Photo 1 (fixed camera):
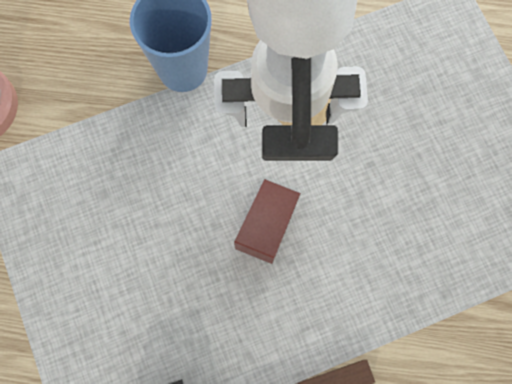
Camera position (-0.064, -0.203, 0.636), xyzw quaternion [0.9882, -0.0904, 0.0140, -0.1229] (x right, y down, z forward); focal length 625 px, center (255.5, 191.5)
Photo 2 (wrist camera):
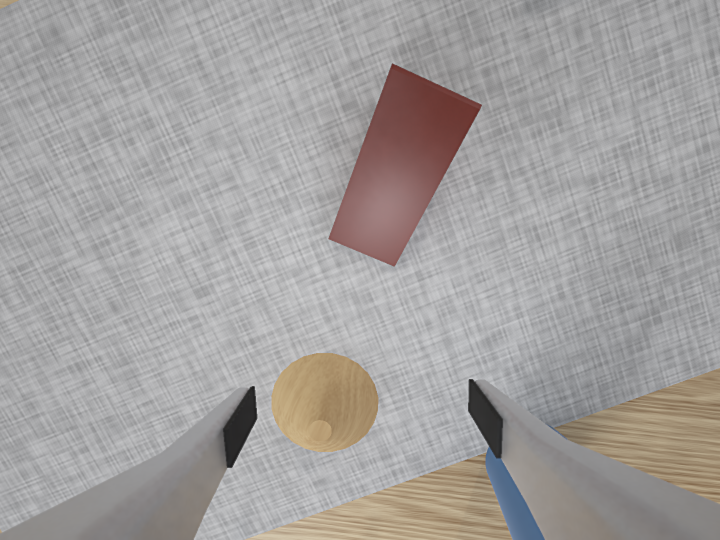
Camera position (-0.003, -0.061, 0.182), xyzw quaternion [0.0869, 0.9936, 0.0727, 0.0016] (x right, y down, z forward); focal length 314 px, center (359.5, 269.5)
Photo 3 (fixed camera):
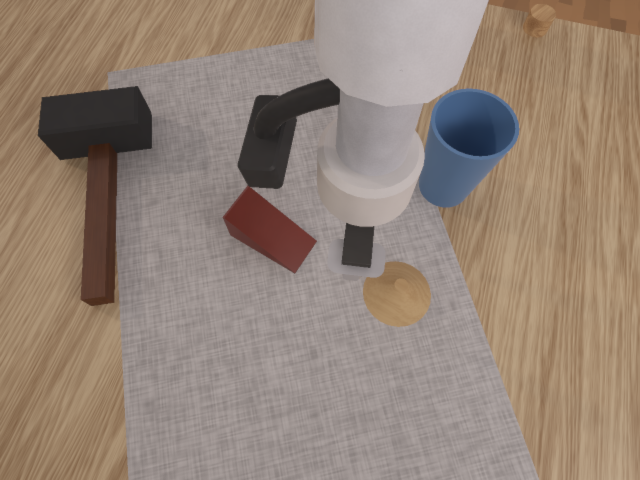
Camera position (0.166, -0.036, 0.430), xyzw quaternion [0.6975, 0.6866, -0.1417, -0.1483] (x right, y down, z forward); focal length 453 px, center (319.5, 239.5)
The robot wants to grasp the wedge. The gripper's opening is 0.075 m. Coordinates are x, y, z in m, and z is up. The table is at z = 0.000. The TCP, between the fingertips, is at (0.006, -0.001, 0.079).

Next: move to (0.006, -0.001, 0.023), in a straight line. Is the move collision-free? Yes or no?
Yes
